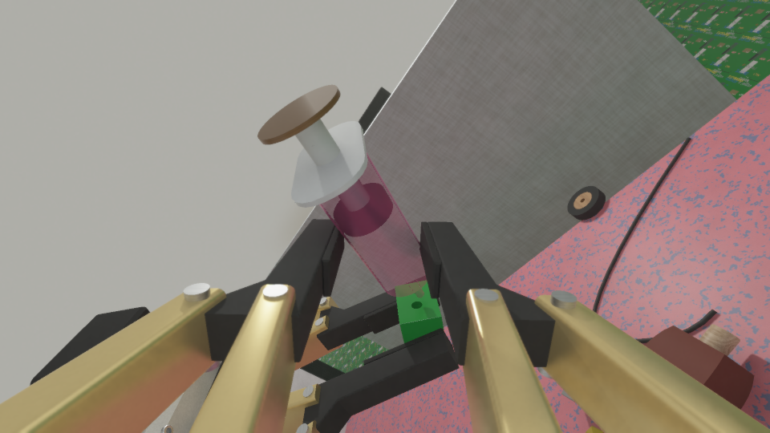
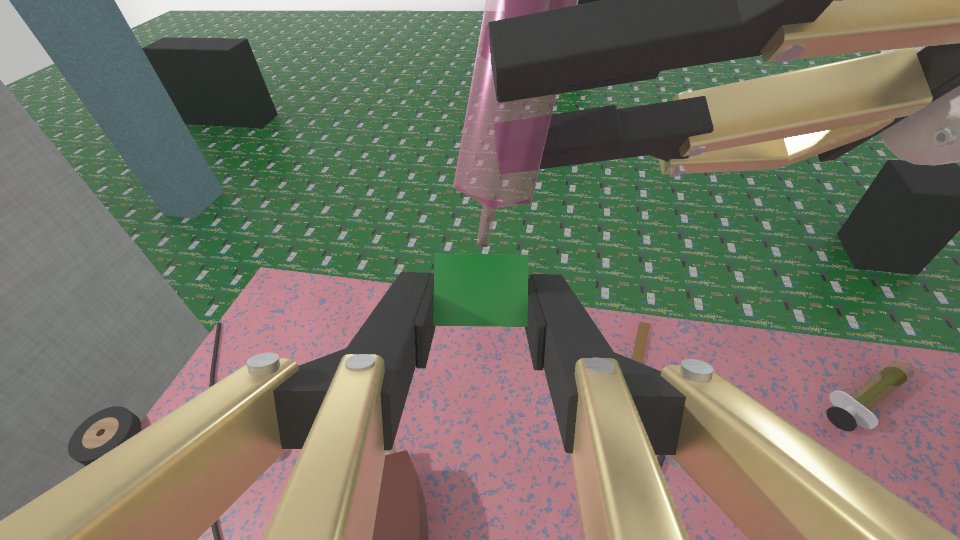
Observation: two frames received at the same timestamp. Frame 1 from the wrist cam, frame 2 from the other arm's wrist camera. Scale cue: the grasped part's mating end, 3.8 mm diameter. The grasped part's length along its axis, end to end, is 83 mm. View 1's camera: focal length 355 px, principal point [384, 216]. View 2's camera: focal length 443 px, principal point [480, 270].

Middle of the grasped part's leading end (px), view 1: [420, 294]
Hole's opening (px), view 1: [416, 305]
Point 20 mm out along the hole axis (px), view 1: [408, 262]
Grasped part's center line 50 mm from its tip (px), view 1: [359, 203]
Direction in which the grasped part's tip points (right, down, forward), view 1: [0.44, 0.70, 0.57]
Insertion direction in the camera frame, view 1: [0.20, 0.88, 0.44]
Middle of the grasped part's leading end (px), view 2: [482, 245]
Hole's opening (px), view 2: [492, 254]
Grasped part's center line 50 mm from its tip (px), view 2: [524, 37]
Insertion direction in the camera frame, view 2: [-0.01, 1.00, 0.03]
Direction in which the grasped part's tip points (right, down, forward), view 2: [-0.19, 0.93, 0.30]
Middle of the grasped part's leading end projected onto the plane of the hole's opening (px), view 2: [481, 254]
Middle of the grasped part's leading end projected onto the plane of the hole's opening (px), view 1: [421, 299]
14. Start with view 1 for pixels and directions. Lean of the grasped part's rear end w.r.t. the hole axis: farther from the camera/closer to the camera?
Closer
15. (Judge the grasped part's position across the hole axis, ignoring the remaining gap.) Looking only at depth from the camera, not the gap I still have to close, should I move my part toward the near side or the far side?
Toward the near side.
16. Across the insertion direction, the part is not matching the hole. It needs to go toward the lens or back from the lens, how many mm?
Toward the lens, 2.7 mm.
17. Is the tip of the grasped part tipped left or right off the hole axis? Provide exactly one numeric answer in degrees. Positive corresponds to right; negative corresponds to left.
16
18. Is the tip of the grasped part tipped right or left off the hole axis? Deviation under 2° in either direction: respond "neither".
Right
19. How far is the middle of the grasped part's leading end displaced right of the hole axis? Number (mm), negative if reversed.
2.3
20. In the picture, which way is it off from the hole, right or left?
right
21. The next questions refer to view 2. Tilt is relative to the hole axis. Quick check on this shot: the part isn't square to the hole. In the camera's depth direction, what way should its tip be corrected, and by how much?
Toward the camera, 16°
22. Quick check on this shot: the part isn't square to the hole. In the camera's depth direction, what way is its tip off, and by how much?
Away from the camera, 16°
